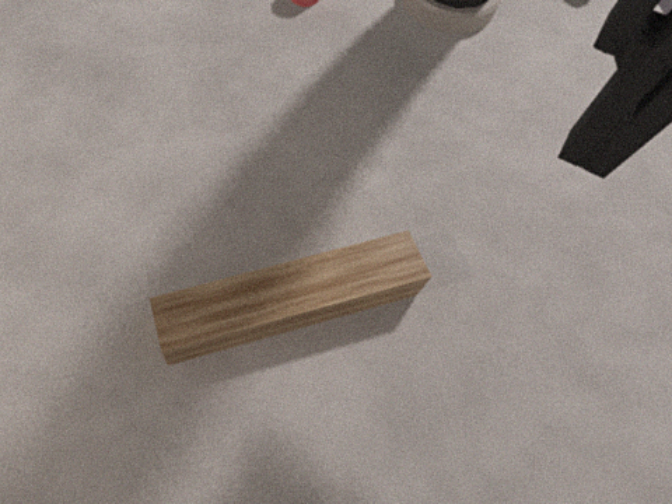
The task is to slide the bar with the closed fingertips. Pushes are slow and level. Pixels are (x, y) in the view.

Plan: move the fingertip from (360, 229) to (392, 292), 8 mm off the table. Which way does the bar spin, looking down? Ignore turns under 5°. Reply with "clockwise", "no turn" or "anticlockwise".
clockwise
